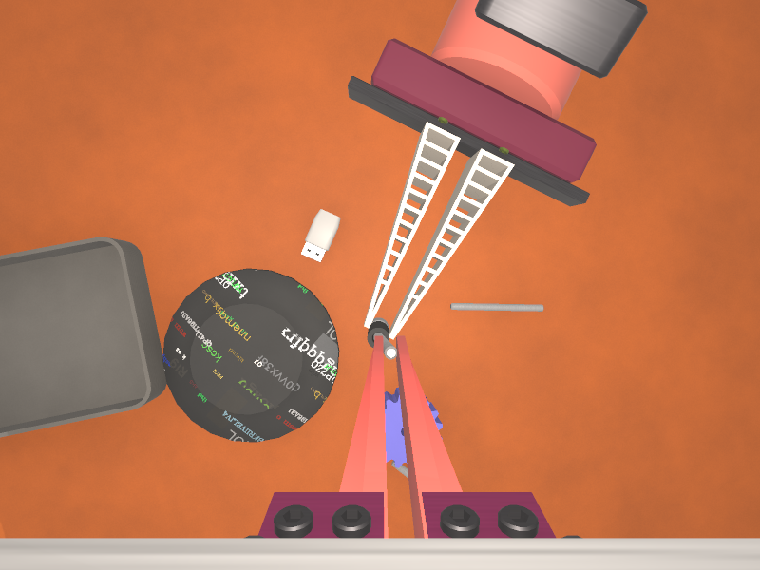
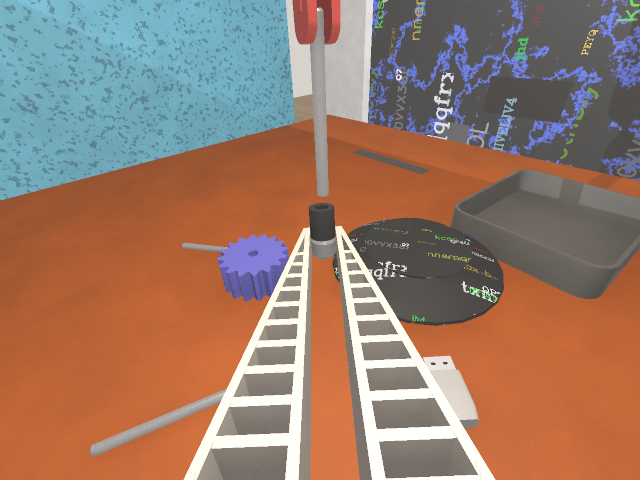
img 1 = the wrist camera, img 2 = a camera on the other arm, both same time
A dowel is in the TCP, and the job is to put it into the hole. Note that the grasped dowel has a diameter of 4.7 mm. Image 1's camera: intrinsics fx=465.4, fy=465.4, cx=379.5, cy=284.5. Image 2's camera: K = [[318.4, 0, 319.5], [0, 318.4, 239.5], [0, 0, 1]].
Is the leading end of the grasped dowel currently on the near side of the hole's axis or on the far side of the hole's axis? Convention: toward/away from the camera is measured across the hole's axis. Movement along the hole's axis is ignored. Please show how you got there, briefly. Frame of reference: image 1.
Image 1: tip at x=378, y=337, hole at x=378, y=338
Image 2: tip at x=323, y=195, hole at x=321, y=206
Let g be the gap along the axis, d the offset away from image 1's camera, and s the offset to the right in image 1
s ≈ -0.1 mm
In image 1 it looks -0.6 mm out along the axis: 0.27 g + 0.96 d = -0.6
In image 2 it looks 4.8 mm out along the axis: 0.95 g + 0.29 d - 0.13 s = 4.8
Solving: g = 5.7 mm, d = -2.2 mm
Final answer: near side

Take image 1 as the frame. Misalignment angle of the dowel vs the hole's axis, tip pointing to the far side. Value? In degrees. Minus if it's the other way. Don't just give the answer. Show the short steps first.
Tip at x=378, y=337
50 mm back along its center line: x=387, y=348
If it were straight, that would be at x=377, y=372
The difference has a component of 22.9 px to the near side
At about 2.51 px/mm, that's 22.9 / 2.51 = 9.1 mm
Its tail end leans asin(9.1 / 50) = 10° that way, so its tip points to the far side
Final answer: 10

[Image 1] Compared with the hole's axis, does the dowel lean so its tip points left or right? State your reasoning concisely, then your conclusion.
Tip at x=378, y=337
50 mm back along its center line: x=387, y=348
If it were straight, that would be at x=377, y=372
The difference has a component of 9.4 px right
At about 2.61 px/mm, that's 9.4 / 2.61 = 3.6 mm
Its tail end leans asin(3.6 / 50) = 4° that way, so its tip points left
Final answer: left

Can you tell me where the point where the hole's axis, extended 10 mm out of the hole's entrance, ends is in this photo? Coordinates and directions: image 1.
x=378, y=344

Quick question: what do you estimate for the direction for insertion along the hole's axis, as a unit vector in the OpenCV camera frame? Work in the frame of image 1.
[0.00, -0.16, 0.99]

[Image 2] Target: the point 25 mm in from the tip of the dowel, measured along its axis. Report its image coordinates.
x=320, y=136

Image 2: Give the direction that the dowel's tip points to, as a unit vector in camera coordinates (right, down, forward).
[0.04, 0.81, 0.59]

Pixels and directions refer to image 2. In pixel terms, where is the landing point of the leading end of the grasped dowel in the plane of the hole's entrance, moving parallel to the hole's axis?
x=323, y=208

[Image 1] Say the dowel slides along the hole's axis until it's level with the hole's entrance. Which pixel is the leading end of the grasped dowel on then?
x=378, y=334
